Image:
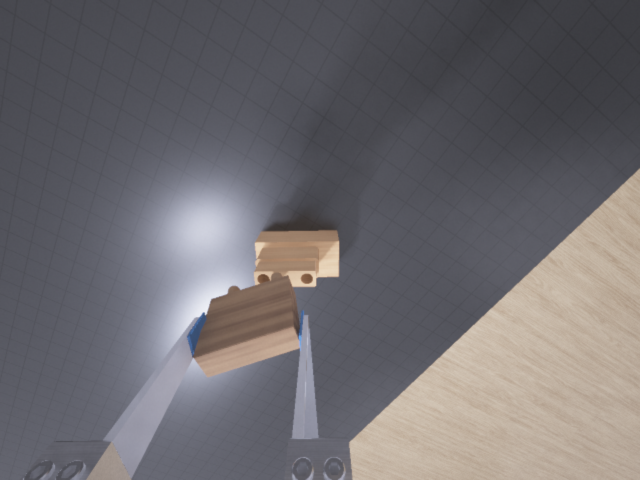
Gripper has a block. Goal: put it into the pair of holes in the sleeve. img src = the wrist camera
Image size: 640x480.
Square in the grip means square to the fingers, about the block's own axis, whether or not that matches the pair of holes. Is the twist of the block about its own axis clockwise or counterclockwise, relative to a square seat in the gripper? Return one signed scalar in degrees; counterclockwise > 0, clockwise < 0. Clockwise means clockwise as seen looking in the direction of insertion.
13
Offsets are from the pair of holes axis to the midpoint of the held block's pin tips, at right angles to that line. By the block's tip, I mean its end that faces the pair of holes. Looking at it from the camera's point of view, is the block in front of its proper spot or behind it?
behind
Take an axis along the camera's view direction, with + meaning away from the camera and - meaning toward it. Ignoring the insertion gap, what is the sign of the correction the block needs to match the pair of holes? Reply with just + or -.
-
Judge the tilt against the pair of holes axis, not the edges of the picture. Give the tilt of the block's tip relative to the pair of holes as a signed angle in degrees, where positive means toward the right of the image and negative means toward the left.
-10°
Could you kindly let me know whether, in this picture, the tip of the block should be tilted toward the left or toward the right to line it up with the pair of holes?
The tip should be tilted toward the right.
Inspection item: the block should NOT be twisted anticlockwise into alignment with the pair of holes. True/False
True
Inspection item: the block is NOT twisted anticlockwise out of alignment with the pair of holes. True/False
False
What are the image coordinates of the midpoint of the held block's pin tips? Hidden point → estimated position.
(255, 283)
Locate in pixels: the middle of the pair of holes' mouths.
(285, 279)
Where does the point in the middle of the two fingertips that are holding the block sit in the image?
(254, 321)
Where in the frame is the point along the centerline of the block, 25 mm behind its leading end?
(253, 309)
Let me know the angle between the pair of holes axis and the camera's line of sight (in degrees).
32
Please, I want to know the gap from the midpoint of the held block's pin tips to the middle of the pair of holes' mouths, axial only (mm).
2.7
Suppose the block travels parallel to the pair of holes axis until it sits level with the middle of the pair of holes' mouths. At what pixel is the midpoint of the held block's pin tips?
(256, 280)
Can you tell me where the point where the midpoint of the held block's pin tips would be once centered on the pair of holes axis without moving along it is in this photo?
(284, 281)
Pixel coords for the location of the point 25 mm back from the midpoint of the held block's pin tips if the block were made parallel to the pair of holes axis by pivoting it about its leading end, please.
(245, 307)
